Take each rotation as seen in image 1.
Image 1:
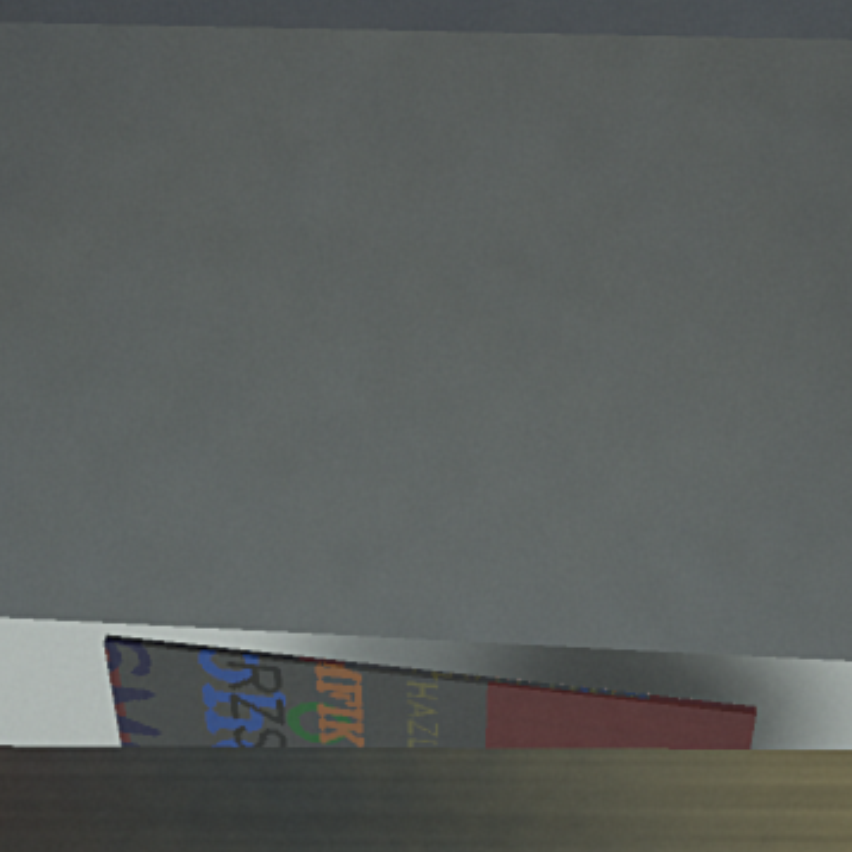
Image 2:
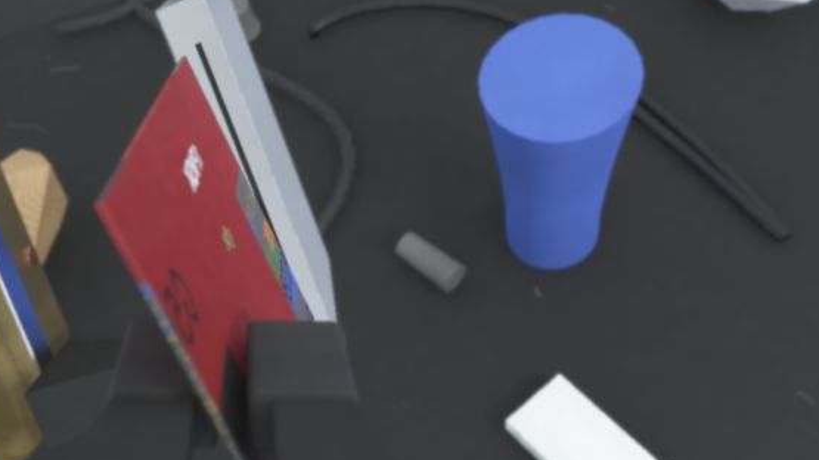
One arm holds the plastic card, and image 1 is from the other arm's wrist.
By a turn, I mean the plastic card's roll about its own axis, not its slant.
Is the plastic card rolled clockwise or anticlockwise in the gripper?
clockwise

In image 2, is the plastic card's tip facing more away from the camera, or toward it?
away
